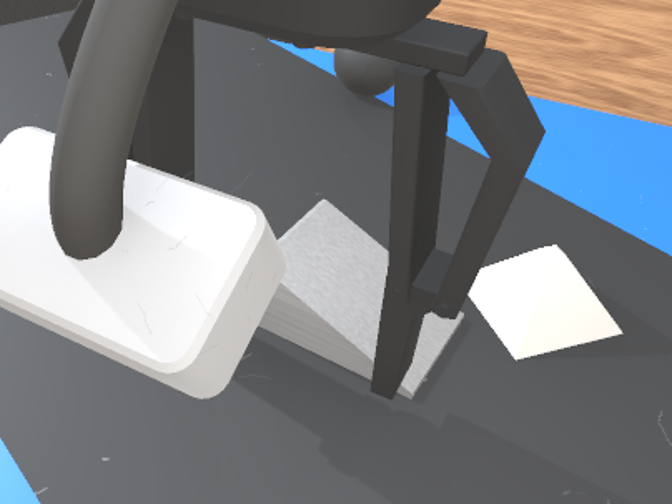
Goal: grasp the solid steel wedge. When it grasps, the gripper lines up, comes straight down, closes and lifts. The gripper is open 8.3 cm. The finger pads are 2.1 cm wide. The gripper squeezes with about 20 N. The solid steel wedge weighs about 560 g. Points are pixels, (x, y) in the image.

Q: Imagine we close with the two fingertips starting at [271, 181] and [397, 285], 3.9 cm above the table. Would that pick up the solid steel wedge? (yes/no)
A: no
